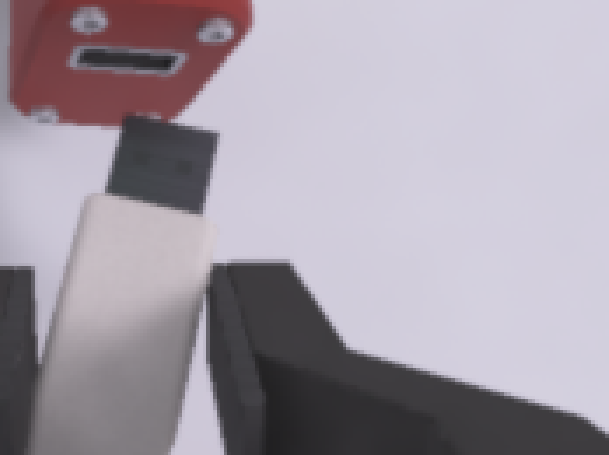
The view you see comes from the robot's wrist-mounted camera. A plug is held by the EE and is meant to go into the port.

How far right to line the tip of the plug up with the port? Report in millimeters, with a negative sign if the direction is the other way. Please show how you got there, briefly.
Leading end at (171, 129), port at (127, 59)
Gap along the axis ≈ 8.3 mm
Pushed straight in, it lands at (168, 69)
Its miss has a component of 40.7 px right
Scale that way ≈ 7.89 px/mm
Offset = 40.7 / 7.89 = 5.2 mm
Answer: -5.2
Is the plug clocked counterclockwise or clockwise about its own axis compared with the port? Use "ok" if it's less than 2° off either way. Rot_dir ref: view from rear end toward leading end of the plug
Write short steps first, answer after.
Across its leading end, its midline runs from (125, 119) to (219, 139)
Matched to the port, that would run from (126, 114) to (216, 144)
So it's rolled about 14° counterclockwise
Answer: Counterclockwise
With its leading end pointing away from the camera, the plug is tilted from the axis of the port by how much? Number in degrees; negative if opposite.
5
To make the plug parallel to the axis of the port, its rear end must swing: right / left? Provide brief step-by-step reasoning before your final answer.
Leading end at (171, 129)
30 mm back along its center line: (116, 363)
If it were straight, that would be at (184, 374)
The difference has a component of 67.4 px left
At about 8.87 px/mm, that's 67.4 / 8.87 = 7.6 mm
Its rear end leans asin(7.6 / 30) = 15° that way, so its leading end points right
Answer: Right
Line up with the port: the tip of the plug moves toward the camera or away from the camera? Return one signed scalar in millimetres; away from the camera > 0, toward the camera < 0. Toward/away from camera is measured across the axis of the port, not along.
-3.5
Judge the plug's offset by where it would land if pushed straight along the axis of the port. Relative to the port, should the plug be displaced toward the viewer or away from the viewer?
Toward the viewer
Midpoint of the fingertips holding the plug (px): (121, 312)
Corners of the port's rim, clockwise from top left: (83, 47), (180, 55), (168, 71), (75, 64)
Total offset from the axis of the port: 6.2 mm
